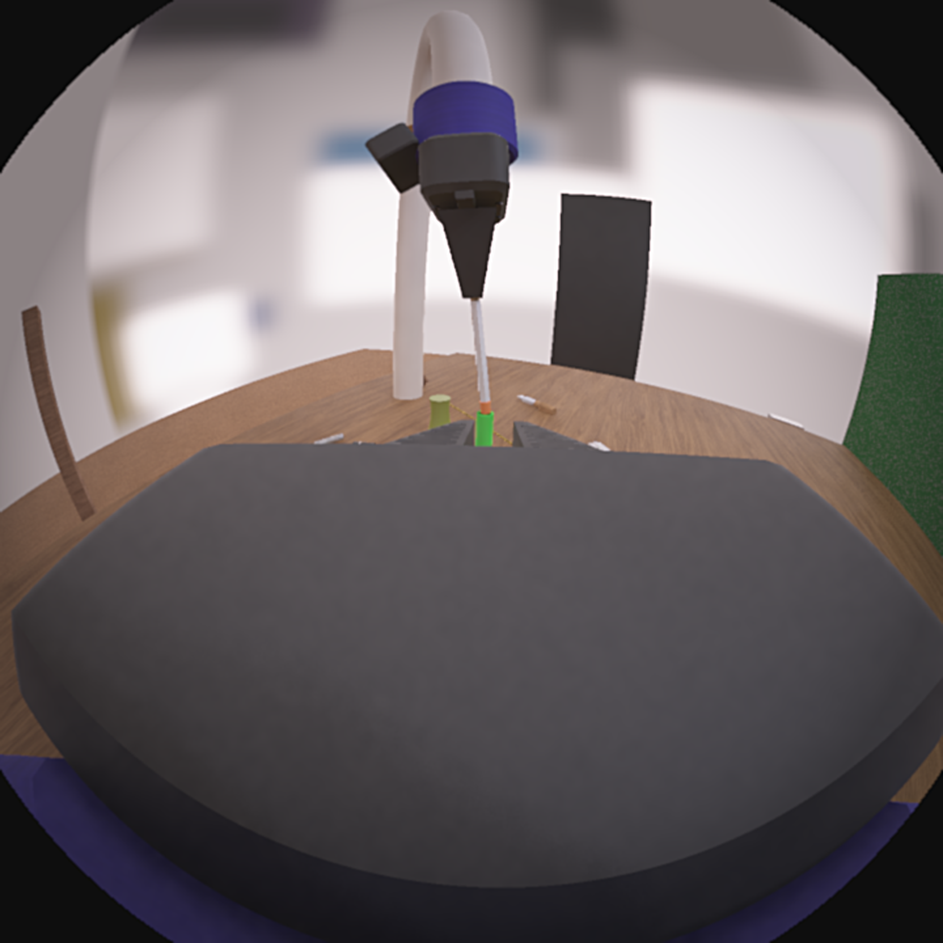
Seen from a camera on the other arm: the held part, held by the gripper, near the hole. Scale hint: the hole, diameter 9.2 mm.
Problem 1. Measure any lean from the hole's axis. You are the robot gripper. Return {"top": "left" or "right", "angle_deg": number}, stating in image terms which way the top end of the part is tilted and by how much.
{"top": "left", "angle_deg": 7}
